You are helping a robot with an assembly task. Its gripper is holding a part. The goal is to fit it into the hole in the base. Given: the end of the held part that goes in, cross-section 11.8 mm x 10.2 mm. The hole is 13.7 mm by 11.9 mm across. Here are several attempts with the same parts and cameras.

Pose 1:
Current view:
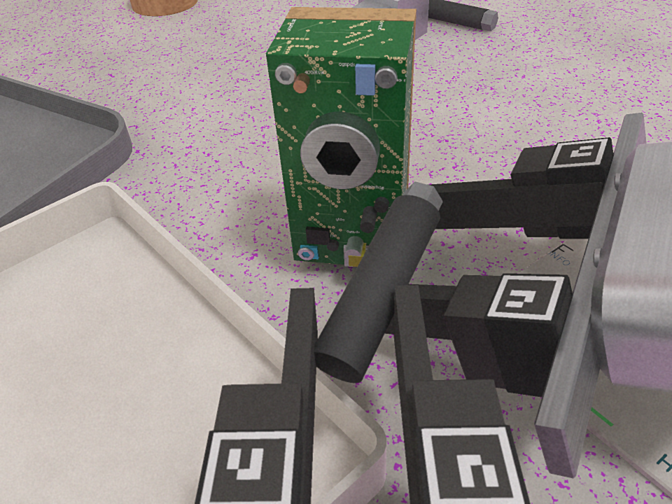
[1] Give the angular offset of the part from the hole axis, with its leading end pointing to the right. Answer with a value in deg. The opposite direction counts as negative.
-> 15
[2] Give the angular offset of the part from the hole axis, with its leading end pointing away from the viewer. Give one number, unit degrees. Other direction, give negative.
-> -11
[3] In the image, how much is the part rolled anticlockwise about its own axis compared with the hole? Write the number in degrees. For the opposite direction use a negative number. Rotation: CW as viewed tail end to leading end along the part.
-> 0
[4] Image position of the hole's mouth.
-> (338, 158)
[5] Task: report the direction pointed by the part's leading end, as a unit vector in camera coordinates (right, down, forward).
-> [0.43, -0.74, 0.52]

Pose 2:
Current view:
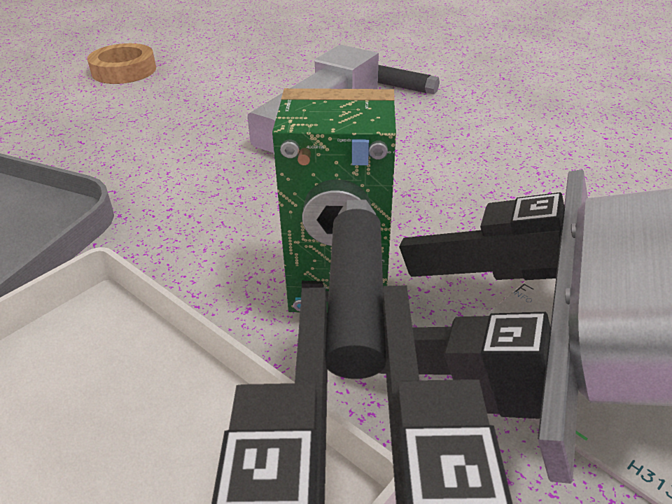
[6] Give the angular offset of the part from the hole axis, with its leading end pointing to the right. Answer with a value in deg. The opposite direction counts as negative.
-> -1
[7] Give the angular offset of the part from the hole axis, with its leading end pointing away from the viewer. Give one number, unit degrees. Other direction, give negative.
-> 0
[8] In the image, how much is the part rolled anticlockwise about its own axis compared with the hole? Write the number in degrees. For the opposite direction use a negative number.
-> 2
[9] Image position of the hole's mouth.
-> (336, 220)
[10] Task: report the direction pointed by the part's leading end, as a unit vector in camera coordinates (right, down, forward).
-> [0.04, -0.63, 0.77]

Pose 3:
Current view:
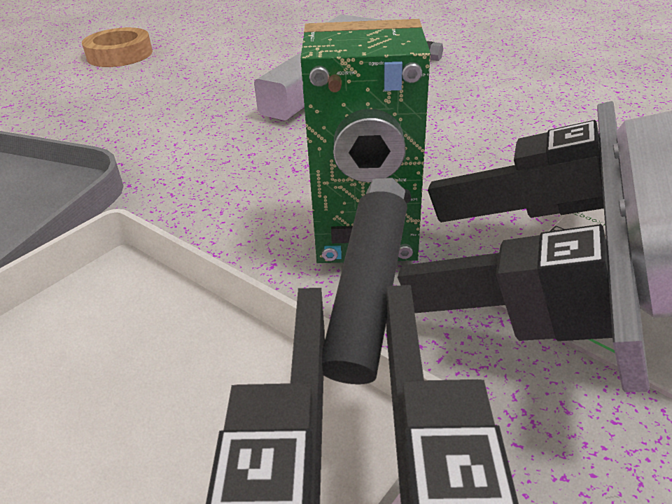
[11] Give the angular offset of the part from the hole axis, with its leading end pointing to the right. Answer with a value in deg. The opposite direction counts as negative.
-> 13
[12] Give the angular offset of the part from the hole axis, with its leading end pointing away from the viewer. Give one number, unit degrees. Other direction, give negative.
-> -13
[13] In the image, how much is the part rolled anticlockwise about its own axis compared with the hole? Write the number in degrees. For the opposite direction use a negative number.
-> 11
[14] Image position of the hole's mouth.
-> (369, 152)
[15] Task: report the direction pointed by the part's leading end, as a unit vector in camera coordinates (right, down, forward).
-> [0.20, -0.78, 0.58]

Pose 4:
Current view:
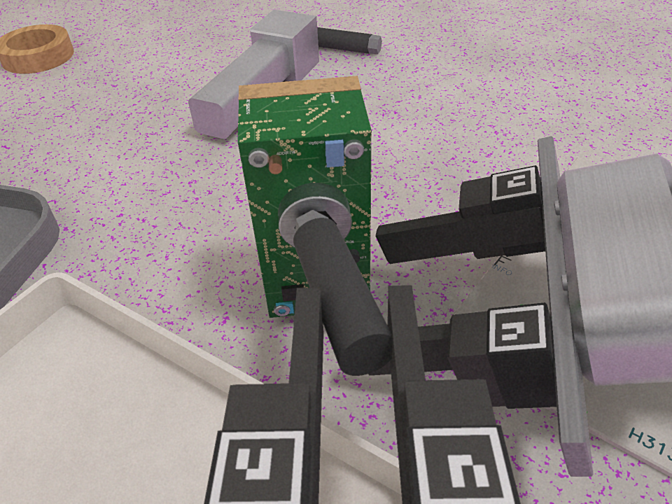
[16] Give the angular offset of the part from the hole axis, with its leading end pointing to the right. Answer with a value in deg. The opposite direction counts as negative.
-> -9
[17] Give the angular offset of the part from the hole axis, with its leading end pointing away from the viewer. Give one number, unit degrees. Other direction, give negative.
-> 10
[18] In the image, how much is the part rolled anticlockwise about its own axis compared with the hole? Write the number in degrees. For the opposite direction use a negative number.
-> 20
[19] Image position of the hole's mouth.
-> (315, 225)
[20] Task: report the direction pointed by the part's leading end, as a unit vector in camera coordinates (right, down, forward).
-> [-0.25, -0.54, 0.81]

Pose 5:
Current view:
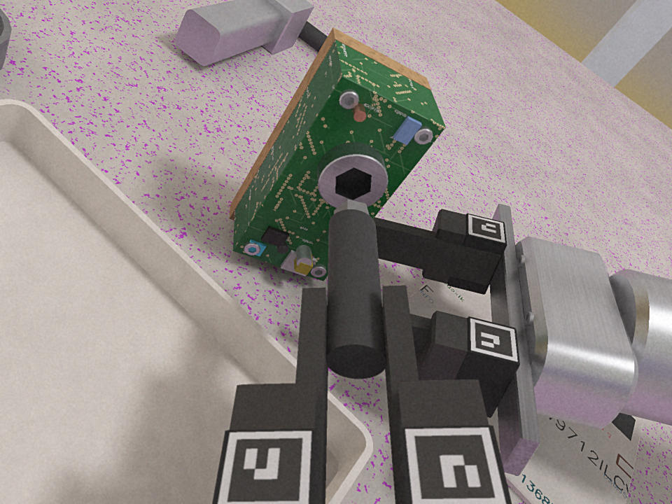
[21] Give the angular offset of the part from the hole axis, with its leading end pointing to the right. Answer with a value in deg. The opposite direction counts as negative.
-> 4
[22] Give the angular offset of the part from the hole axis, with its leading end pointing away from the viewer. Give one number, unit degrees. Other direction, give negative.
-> 7
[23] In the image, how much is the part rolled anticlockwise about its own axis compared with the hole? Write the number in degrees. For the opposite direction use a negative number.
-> 15
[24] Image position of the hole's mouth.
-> (353, 184)
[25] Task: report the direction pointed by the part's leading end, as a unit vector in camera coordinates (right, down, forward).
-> [0.01, -0.63, 0.78]

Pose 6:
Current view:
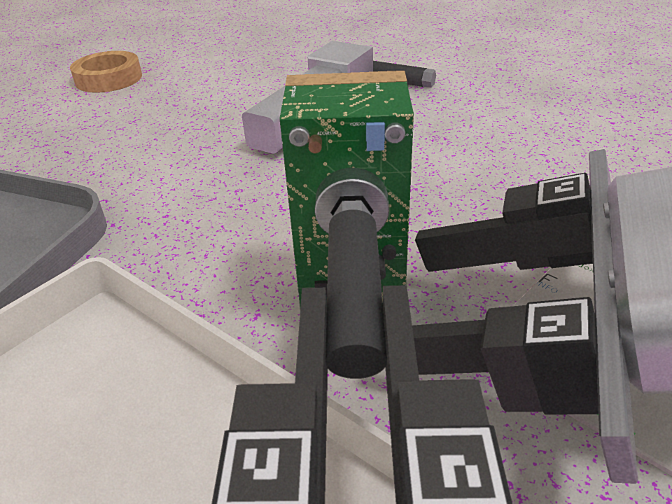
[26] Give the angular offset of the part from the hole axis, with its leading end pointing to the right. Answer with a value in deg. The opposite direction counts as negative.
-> 0
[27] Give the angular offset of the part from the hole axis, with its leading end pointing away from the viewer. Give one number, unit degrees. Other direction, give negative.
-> 0
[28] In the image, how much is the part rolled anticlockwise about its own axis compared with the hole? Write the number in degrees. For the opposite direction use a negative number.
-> 0
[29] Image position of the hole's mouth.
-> (352, 211)
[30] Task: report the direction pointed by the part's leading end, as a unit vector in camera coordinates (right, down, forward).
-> [0.01, -0.63, 0.78]

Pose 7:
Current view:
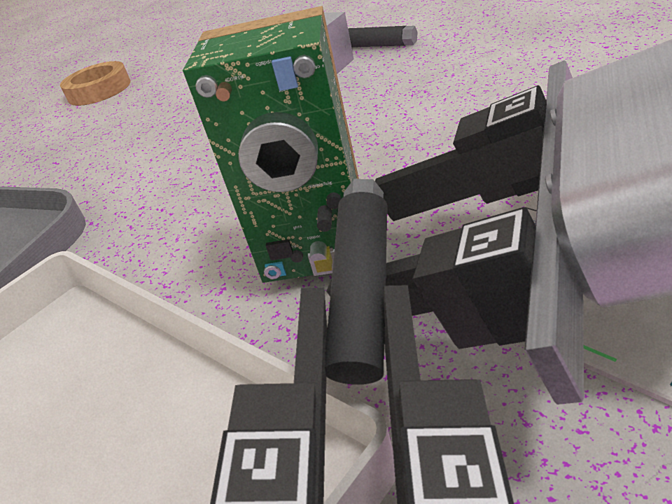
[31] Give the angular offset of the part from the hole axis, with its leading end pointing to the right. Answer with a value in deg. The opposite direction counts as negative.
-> 3
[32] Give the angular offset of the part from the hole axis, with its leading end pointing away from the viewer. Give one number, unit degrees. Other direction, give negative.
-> -13
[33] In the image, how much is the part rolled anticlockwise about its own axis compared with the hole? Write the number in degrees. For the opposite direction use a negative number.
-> -9
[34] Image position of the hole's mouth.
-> (277, 159)
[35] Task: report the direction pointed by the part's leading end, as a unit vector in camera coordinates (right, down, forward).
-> [0.07, -0.78, 0.62]
